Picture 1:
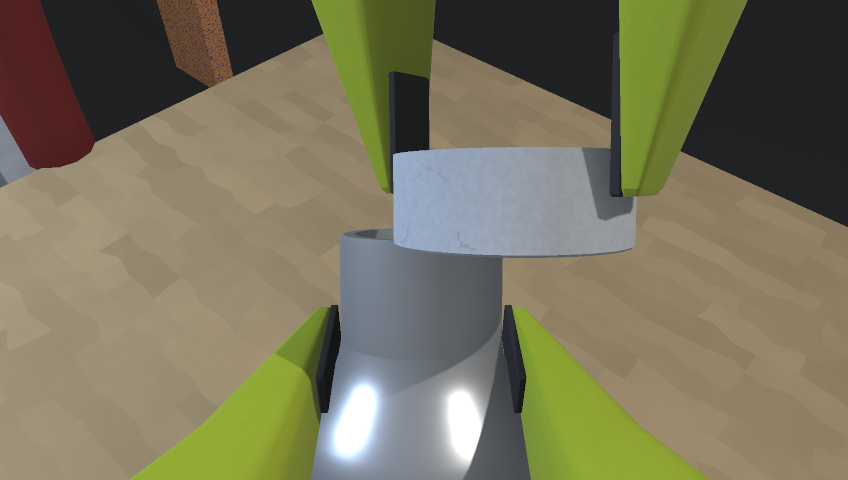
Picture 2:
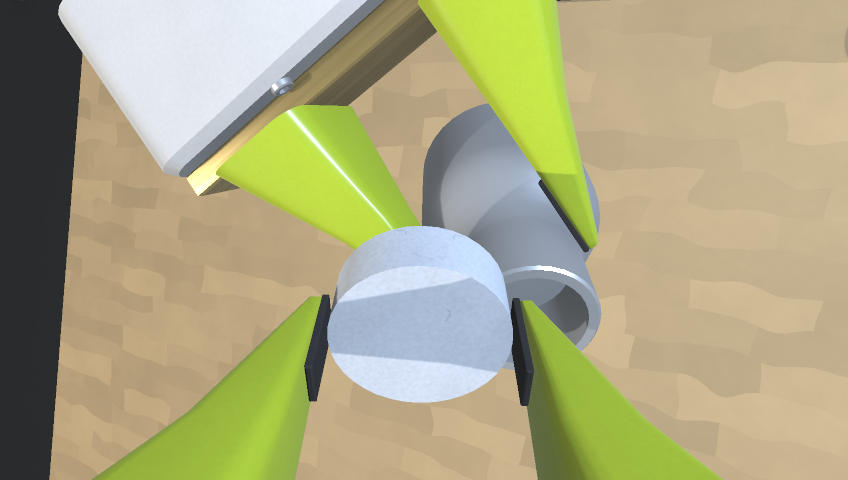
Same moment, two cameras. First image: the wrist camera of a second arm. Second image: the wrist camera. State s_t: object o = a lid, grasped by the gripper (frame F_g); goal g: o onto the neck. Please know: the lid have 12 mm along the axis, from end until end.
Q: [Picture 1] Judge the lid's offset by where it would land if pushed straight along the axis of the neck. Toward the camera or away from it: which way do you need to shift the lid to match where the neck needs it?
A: Away

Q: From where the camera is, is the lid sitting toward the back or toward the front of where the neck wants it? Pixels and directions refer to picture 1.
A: front
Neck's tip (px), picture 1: (421, 233)
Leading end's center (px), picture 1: (510, 243)
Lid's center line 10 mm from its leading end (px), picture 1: (511, 171)
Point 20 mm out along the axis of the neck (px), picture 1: (421, 115)
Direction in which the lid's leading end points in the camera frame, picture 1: [0.00, 1.00, 0.09]
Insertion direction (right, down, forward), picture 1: [0.00, 1.00, 0.10]
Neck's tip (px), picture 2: (530, 323)
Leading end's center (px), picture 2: (421, 296)
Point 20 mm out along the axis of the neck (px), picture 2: (547, 403)
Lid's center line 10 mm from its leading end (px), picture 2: (420, 331)
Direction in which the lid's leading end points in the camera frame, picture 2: [0.01, -0.56, 0.83]
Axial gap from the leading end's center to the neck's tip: 0.2 mm
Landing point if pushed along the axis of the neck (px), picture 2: (421, 295)
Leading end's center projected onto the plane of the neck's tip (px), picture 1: (510, 244)
